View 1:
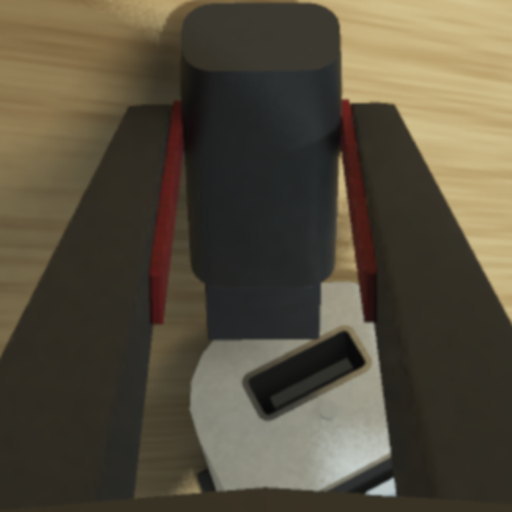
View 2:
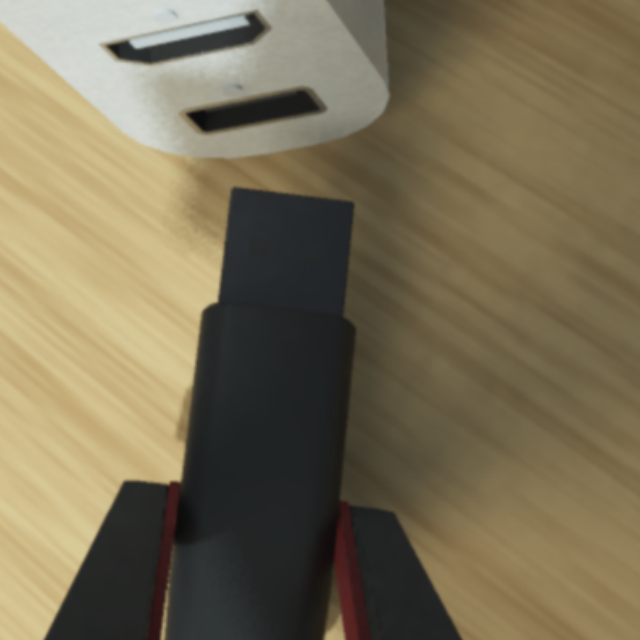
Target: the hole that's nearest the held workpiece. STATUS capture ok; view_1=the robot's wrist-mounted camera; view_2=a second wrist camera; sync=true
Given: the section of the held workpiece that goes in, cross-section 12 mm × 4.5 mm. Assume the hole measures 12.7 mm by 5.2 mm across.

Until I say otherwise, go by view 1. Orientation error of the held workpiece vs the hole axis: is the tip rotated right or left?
Left

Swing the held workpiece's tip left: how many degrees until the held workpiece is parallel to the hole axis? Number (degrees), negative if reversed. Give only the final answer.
-8

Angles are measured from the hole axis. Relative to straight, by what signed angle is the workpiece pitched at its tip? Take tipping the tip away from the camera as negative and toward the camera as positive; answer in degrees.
+3°

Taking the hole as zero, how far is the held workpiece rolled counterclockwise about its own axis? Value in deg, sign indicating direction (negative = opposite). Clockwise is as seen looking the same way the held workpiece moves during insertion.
-25

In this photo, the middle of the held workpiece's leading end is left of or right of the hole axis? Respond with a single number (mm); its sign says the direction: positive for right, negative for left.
-3.3

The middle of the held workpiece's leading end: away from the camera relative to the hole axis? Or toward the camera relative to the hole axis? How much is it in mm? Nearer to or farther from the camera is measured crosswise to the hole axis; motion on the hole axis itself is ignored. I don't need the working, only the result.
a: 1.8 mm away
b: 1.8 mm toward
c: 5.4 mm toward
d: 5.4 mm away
a

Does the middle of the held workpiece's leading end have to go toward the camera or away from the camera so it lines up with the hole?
Toward

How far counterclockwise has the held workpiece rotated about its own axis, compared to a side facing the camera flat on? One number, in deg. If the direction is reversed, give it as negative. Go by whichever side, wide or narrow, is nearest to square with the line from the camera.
0
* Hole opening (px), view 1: (306, 372)
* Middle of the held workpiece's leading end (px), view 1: (263, 323)
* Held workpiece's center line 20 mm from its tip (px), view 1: (262, 205)
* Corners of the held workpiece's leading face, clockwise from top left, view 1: (208, 306), (318, 305), (320, 340), (207, 341)
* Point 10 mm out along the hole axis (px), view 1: (296, 325)
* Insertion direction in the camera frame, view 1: [0.13, 0.69, 0.72]
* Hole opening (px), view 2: (252, 111)
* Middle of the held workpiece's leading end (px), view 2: (291, 200)
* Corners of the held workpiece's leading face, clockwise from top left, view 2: (231, 185), (355, 200), (349, 215), (229, 200)
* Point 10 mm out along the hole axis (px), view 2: (255, 204)
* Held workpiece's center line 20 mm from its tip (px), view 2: (269, 399)
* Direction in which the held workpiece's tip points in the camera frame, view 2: [0.11, -0.96, 0.26]
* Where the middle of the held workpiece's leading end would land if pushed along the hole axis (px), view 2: (288, 116)
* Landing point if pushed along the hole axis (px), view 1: (274, 365)
